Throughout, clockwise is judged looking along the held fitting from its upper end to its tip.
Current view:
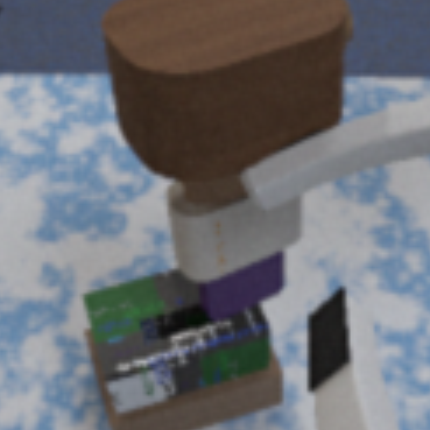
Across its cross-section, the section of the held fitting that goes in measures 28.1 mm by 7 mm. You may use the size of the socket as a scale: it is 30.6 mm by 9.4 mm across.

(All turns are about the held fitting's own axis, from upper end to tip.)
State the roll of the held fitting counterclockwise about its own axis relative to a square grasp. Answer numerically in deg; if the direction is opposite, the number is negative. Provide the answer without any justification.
10
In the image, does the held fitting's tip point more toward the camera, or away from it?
Away
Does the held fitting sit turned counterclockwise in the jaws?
Yes
